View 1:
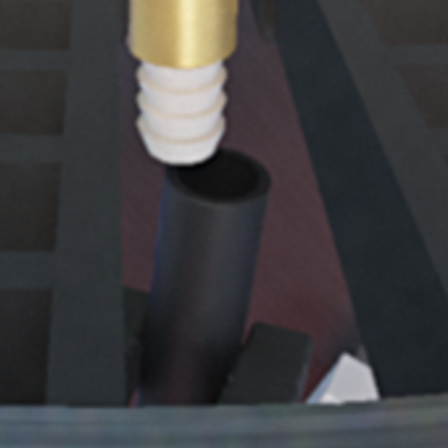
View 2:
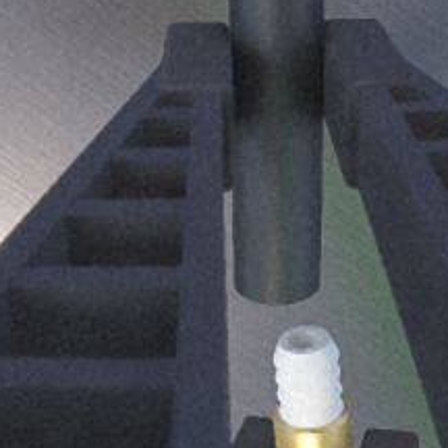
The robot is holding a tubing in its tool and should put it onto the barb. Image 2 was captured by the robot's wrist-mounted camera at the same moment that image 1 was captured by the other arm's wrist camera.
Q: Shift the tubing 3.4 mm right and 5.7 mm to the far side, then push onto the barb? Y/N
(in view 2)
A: No. That move goes the wrong way. Swing the tubing's rear end 5.7° left, pivoting on its leading end. Shift the tubing 3.4 mm right and 5.7 mm to the near side. Then push it straight on.
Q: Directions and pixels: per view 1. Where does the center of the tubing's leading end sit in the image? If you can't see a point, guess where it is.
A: (218, 174)
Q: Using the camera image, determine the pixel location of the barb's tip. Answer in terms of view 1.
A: (181, 145)
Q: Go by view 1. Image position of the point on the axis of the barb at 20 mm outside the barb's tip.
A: (179, 273)
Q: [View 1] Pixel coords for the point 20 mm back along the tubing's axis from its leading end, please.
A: (200, 292)
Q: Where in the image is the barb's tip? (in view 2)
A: (304, 339)
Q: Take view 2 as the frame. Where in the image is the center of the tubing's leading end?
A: (277, 284)
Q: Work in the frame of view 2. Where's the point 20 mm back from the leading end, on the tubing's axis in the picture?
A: (277, 168)
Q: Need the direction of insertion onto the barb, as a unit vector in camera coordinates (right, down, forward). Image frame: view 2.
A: [0.12, 0.96, 0.24]
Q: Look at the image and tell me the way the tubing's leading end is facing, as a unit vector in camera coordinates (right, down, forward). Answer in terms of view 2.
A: [0.02, 0.97, 0.24]
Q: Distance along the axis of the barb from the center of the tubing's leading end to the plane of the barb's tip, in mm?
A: 7.3 mm
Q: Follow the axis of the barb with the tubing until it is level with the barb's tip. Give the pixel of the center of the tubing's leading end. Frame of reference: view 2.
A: (281, 323)
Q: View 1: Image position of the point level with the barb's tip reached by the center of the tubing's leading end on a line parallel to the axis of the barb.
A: (219, 126)
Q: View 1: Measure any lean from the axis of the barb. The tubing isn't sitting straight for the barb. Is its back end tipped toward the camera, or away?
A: Away
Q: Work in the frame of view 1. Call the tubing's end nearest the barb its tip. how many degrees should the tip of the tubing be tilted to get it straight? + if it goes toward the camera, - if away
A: -1.6°
